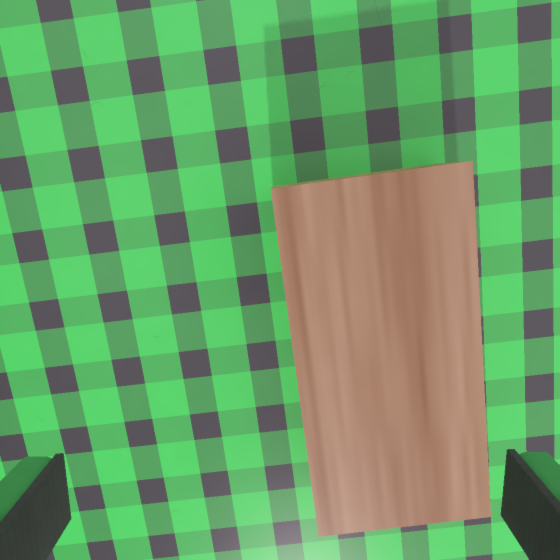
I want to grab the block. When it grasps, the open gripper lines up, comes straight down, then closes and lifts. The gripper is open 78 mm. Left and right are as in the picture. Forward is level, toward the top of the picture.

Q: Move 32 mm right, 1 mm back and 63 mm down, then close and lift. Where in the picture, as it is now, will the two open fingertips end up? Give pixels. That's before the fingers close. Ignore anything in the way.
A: (262, 360) and (516, 358)

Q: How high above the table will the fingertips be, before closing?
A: 24 mm

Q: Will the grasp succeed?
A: Yes.
